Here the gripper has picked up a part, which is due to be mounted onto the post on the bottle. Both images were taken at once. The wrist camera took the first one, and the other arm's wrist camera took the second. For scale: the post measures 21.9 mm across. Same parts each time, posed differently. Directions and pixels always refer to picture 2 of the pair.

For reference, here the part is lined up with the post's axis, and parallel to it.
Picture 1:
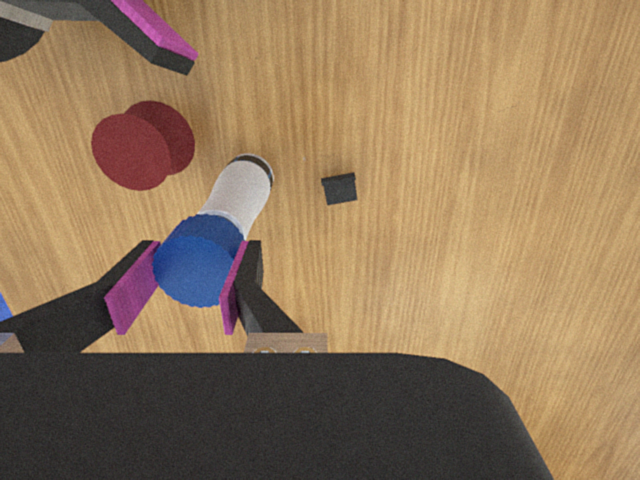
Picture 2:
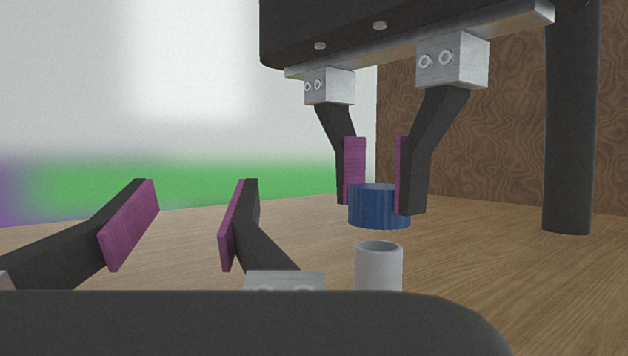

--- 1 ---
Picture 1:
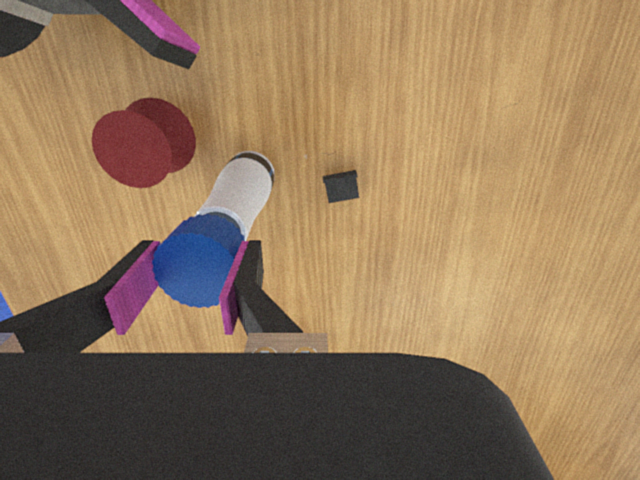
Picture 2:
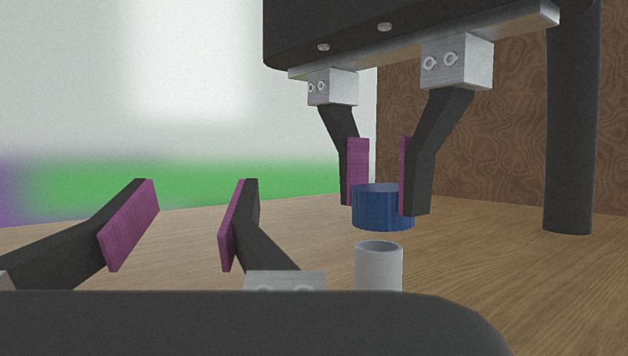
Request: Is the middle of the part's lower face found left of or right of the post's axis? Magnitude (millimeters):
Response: 1.8 mm right
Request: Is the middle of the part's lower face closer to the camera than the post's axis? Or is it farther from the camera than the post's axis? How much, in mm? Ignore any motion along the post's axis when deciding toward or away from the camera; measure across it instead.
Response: 1.0 mm farther
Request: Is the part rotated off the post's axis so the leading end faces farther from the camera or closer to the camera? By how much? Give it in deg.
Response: 3° farther
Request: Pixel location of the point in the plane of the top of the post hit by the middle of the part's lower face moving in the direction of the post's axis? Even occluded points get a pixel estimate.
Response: (382, 245)
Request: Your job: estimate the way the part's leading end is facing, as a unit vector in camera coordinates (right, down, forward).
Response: [0.03, 0.99, 0.12]

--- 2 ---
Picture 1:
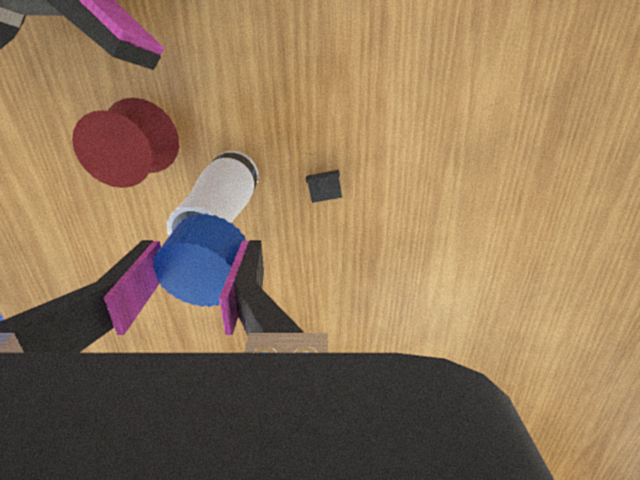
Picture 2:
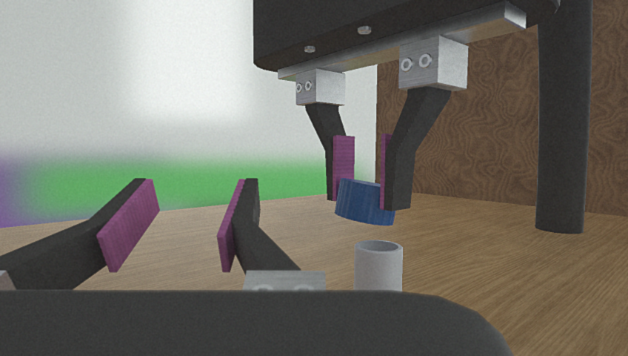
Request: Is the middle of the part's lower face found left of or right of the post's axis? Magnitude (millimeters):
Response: 7.2 mm left
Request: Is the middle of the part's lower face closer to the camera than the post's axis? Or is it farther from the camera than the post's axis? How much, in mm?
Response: 6.8 mm farther
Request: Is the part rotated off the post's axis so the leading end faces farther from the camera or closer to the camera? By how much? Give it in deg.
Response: 3° closer
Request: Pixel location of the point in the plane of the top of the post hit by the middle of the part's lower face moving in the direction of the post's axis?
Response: (363, 241)
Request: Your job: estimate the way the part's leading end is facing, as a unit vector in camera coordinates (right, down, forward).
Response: [-0.18, 0.98, 0.06]

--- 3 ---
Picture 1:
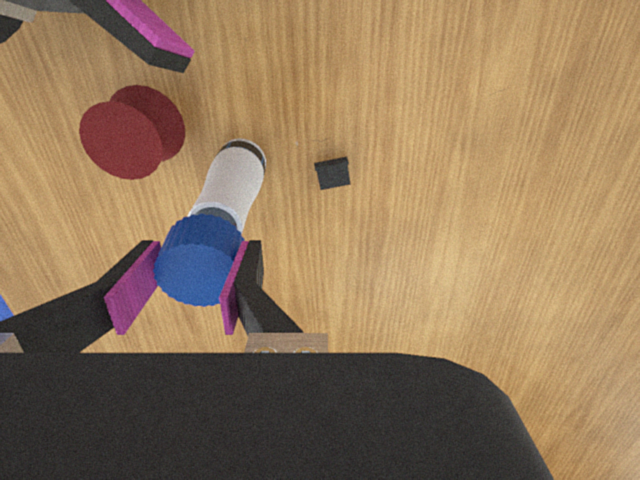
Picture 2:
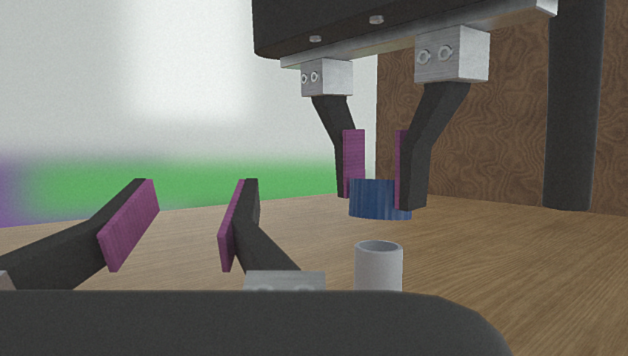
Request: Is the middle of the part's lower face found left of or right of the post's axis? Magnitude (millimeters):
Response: 0.2 mm right
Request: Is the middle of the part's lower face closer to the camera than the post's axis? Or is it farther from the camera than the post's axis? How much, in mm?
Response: 0.2 mm farther
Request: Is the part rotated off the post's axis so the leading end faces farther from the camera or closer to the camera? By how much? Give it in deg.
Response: 6° closer
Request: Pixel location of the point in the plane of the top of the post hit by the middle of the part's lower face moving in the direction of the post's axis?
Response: (378, 245)
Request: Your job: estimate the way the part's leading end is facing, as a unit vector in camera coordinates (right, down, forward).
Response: [-0.05, 1.00, -0.01]

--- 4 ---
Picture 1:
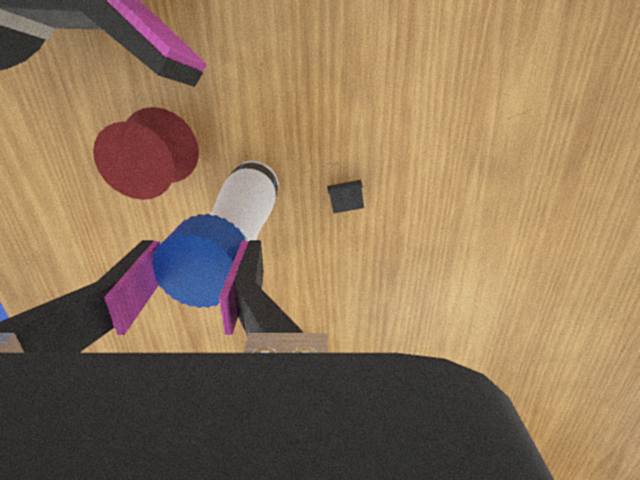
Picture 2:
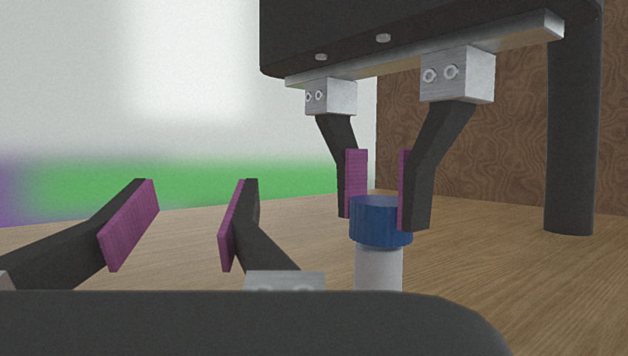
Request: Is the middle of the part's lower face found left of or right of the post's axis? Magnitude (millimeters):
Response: 0.8 mm right
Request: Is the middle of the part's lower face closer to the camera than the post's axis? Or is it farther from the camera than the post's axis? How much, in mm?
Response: 3.5 mm closer
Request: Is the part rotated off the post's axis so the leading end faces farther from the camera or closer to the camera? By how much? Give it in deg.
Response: 2° farther
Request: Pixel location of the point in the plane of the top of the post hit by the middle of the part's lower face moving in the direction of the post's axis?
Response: (380, 247)
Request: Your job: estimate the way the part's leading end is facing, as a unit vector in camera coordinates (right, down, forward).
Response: [-0.03, 0.99, 0.13]

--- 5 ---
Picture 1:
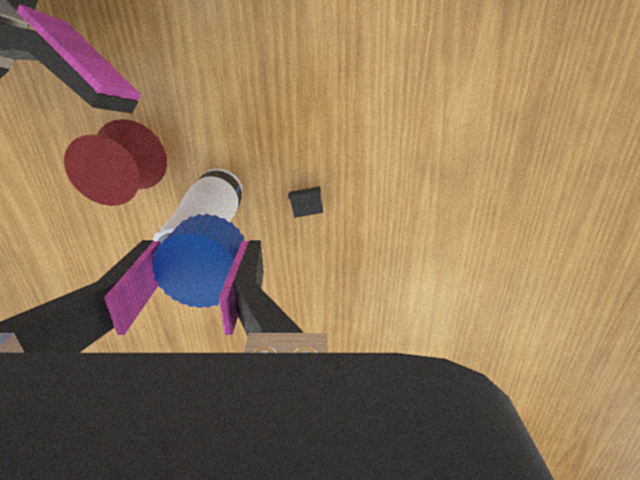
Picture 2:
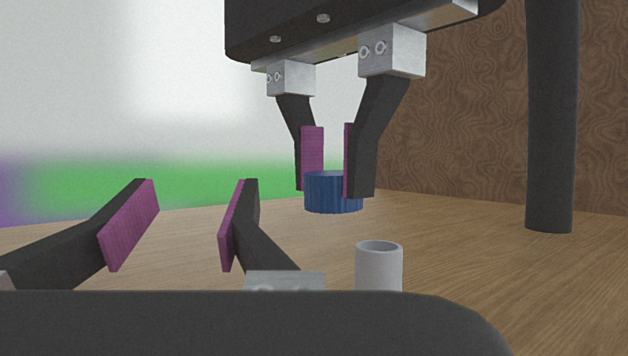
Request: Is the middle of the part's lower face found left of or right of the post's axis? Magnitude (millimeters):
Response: 21.2 mm left
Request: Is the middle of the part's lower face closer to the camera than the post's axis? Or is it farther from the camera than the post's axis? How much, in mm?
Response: 6.6 mm farther
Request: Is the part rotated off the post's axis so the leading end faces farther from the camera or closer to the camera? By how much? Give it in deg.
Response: 2° farther
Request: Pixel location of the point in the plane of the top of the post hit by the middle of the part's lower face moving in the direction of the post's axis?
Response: (333, 240)
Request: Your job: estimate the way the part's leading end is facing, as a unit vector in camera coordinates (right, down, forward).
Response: [0.03, 0.99, 0.12]
